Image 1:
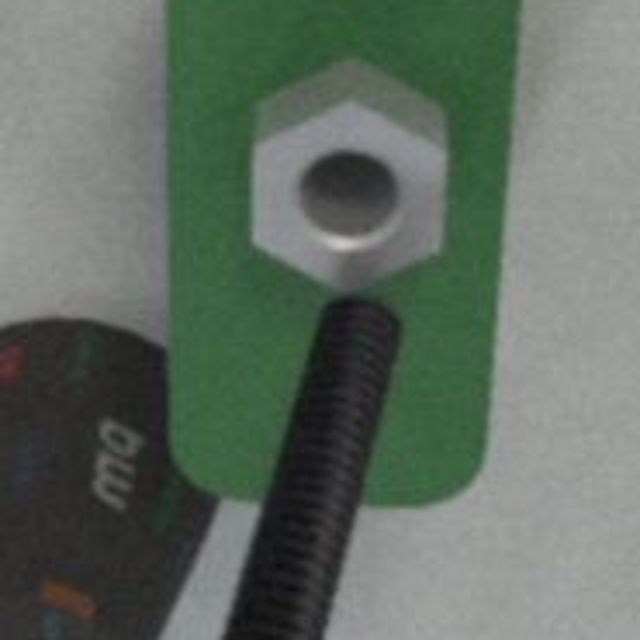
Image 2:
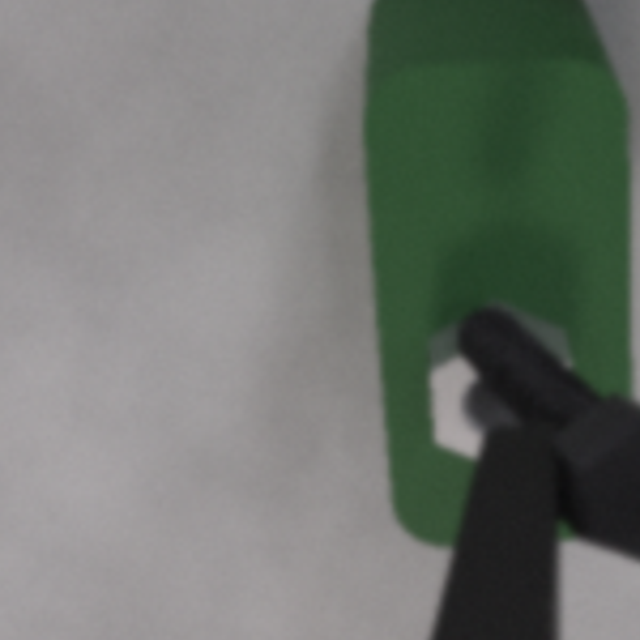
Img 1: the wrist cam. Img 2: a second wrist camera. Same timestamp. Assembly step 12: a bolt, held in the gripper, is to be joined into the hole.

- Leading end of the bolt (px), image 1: (362,320)
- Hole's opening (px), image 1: (348,199)
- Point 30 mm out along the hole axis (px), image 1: (345,390)
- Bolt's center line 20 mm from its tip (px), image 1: (315,487)
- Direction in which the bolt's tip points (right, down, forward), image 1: [0.24, -0.61, 0.76]
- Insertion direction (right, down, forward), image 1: [0.05, -0.44, 0.90]
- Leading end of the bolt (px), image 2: (487,337)
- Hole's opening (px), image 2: (503,404)
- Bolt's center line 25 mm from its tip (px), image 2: (544,394)
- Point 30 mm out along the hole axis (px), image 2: (523,541)
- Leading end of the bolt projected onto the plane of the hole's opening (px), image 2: (485,326)
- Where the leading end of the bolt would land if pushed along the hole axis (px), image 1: (362,303)

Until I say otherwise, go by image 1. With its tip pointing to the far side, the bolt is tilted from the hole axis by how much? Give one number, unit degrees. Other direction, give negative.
-12

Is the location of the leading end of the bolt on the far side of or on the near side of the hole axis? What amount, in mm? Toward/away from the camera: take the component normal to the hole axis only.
Far side, 11 mm

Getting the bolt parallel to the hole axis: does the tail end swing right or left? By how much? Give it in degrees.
Right, 11 degrees
